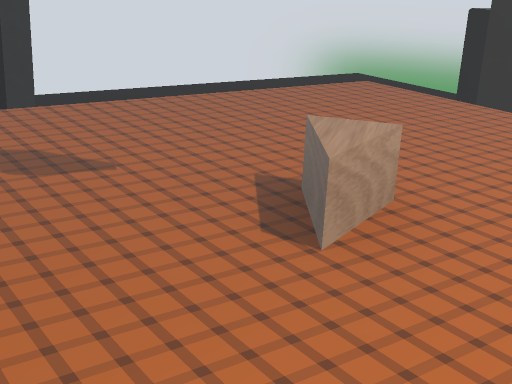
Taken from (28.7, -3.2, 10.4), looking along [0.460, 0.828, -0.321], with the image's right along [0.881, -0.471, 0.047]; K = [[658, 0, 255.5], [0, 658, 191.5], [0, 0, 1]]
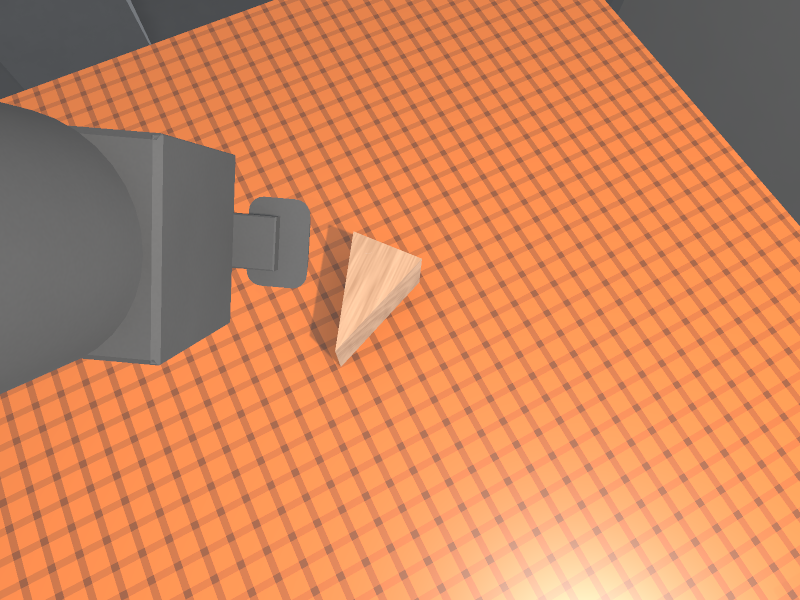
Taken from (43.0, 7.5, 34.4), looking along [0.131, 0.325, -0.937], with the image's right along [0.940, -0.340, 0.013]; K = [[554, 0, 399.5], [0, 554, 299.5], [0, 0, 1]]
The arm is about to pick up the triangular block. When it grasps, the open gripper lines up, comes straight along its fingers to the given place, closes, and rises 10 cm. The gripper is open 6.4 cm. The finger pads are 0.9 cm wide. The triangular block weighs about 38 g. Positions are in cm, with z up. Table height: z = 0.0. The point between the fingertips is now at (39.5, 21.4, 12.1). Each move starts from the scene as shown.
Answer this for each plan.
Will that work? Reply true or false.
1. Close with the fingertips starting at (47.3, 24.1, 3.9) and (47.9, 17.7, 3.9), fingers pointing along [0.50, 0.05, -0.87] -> false
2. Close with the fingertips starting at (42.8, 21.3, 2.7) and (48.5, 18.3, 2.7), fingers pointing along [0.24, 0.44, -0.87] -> true
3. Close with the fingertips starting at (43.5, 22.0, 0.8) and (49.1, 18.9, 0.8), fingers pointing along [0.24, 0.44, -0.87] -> true
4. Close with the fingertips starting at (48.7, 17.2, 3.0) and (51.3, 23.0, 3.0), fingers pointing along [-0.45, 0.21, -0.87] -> false
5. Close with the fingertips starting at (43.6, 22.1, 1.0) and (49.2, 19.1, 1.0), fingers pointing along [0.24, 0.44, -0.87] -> true
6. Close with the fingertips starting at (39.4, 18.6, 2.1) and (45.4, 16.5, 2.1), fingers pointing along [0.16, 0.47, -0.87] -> true
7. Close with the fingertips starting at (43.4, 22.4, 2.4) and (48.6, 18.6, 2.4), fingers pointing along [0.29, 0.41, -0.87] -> true
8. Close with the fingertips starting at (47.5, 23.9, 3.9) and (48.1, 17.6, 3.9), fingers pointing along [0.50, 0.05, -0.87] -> false
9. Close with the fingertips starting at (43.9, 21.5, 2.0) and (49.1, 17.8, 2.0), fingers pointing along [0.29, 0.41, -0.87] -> true
